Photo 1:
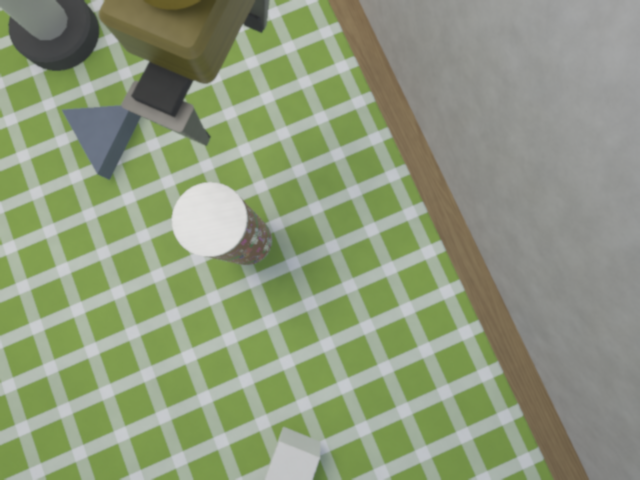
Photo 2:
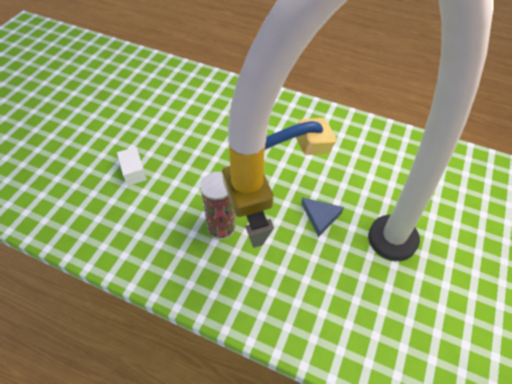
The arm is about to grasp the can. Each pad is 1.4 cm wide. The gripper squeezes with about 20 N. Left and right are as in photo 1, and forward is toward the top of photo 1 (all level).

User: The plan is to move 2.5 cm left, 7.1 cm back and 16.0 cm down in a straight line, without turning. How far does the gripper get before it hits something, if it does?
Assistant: About 4.0 cm
